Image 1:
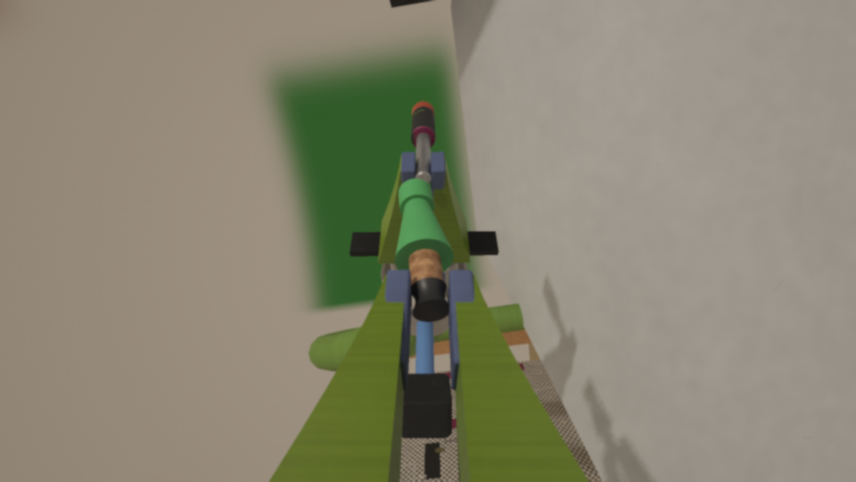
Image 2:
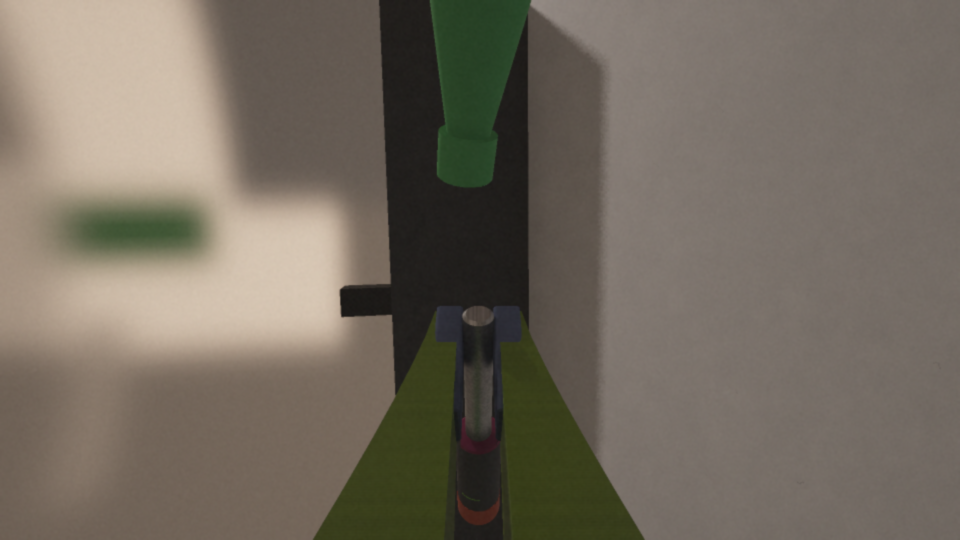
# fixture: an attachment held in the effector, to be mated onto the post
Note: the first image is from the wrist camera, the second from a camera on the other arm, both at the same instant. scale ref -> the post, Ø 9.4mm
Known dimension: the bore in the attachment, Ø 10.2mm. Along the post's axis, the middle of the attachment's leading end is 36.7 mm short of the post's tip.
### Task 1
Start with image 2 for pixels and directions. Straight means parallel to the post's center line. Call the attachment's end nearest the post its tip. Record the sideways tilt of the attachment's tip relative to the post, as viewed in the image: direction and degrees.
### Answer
Left, 6°
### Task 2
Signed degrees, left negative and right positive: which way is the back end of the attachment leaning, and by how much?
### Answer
+6°
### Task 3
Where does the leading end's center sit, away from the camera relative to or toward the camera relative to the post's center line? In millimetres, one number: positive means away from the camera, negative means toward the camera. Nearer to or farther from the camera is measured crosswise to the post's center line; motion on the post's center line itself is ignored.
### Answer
+15.2
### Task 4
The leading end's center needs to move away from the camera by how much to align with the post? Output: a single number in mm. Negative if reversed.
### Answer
-15.2
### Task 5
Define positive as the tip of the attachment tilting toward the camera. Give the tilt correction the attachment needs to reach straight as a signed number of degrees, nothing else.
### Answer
5
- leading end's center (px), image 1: [414, 191]
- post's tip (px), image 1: [423, 179]
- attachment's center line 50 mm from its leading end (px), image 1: [426, 273]
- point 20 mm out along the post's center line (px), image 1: [423, 198]
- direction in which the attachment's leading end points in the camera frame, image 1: [-0.11, -0.70, 0.70]
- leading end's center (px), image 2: [464, 175]
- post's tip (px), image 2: [478, 313]
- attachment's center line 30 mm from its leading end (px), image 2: [474, 56]
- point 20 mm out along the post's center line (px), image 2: [478, 254]
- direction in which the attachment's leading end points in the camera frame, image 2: [-0.10, 0.80, 0.59]
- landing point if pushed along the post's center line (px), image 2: [466, 284]
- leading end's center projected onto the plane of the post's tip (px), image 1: [416, 155]
